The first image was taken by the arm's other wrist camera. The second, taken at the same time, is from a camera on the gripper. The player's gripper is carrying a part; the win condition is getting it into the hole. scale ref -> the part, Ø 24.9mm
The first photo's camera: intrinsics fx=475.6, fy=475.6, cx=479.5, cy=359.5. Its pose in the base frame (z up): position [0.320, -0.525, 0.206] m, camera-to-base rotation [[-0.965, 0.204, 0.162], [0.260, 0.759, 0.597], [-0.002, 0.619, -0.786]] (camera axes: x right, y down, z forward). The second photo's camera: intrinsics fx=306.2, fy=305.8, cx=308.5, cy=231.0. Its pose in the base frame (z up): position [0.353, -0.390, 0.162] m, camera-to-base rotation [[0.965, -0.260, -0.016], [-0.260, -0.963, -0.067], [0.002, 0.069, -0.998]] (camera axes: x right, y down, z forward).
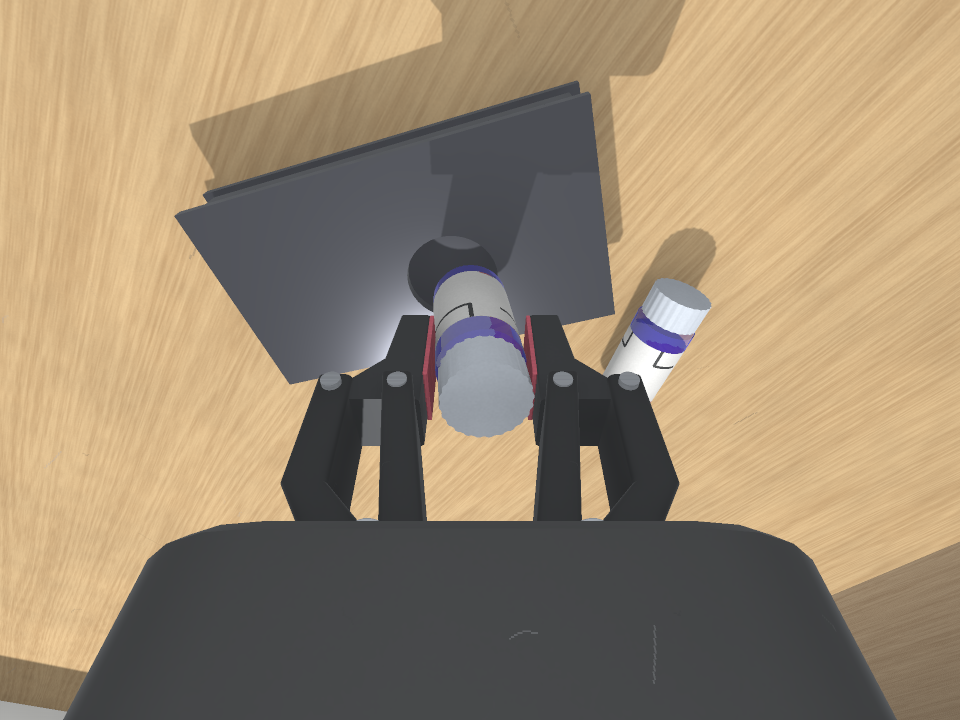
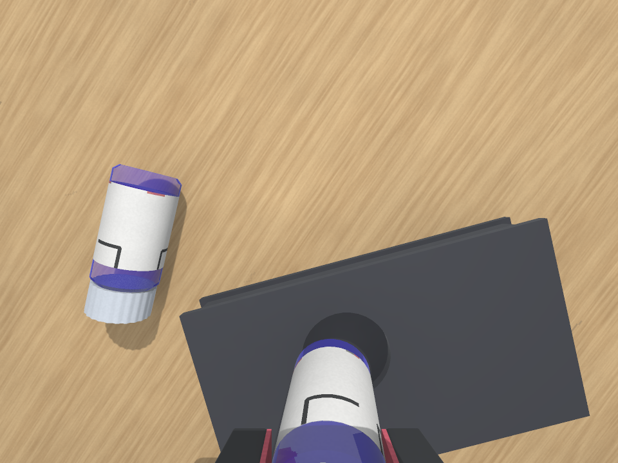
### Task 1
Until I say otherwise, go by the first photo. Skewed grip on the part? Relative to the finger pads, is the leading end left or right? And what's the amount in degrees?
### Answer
5 degrees left
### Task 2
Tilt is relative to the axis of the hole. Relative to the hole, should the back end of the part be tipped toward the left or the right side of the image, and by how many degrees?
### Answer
Toward the left side, 5 degrees
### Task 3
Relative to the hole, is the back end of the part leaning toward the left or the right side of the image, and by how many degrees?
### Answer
Toward the right side, 5 degrees
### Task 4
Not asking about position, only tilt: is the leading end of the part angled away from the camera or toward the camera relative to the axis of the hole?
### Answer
away
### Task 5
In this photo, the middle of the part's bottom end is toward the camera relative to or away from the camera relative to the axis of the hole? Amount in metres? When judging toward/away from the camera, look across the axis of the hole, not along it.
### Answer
0.0000 m
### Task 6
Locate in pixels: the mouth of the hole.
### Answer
(452, 278)
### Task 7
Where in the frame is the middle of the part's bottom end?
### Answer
(469, 296)
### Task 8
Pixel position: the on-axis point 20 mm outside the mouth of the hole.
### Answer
(449, 308)
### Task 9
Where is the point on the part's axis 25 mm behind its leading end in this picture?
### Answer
(475, 333)
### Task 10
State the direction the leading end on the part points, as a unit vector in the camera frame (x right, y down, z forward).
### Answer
[-0.09, -0.55, 0.83]
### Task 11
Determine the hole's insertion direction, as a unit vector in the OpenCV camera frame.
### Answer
[0.00, -0.62, 0.79]
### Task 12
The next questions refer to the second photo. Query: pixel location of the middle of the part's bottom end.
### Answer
(331, 370)
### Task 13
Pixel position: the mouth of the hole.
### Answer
(346, 355)
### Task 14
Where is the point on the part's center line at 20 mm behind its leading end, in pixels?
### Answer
(330, 414)
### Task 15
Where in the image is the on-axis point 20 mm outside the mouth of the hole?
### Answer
(354, 386)
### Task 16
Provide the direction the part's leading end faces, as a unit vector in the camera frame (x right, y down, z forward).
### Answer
[0.09, -0.15, 0.99]
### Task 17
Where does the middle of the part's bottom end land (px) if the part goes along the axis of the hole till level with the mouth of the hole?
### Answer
(329, 354)
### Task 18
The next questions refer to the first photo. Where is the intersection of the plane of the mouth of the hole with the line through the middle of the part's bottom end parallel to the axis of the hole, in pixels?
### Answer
(470, 280)
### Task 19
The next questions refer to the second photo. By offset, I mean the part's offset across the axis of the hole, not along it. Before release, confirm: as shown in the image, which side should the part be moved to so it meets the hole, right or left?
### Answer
Right
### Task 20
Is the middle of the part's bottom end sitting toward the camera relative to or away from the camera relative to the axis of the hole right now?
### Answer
toward
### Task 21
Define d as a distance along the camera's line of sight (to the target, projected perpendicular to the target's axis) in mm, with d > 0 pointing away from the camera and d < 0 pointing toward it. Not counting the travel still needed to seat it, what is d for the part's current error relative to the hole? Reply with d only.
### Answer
-1.8
